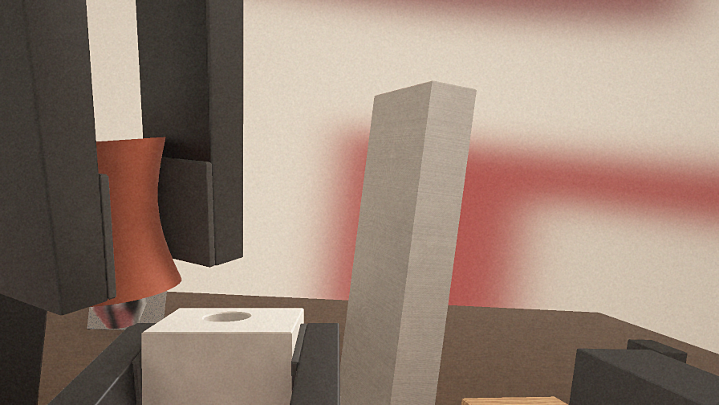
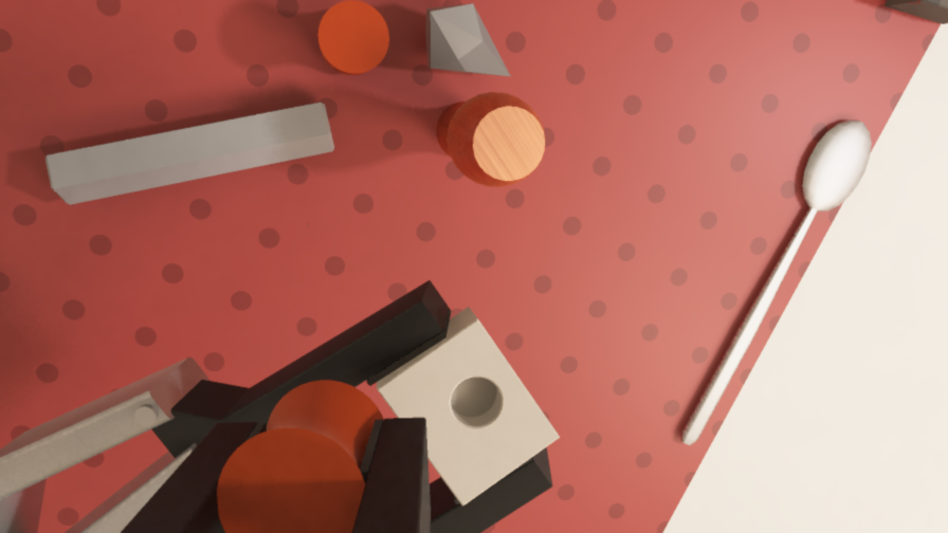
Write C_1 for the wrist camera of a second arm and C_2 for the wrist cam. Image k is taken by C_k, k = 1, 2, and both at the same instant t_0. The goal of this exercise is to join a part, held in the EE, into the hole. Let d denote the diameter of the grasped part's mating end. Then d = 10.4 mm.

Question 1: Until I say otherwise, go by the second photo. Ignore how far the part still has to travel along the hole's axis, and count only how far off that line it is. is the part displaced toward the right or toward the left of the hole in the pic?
toward the left

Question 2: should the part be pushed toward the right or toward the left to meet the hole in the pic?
toward the right

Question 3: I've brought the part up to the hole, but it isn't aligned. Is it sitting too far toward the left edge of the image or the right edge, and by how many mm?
The left edge, 29 mm

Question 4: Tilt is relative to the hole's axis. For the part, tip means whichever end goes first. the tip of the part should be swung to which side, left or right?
left

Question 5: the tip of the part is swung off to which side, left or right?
right
